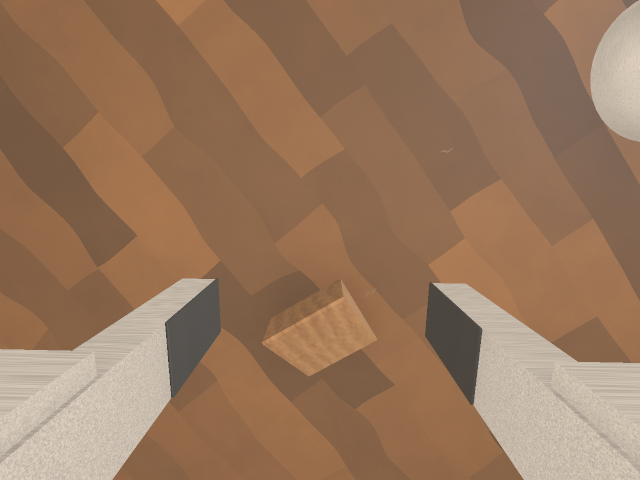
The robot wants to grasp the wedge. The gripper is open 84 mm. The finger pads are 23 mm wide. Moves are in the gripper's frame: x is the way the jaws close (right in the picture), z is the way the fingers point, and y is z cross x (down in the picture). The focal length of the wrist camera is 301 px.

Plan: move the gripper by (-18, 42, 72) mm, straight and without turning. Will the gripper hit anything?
Yes

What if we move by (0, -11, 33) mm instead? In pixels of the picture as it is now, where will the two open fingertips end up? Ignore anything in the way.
(240, 260) and (407, 262)

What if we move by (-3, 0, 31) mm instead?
(234, 281) and (400, 284)

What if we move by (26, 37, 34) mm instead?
(292, 346) and (449, 349)
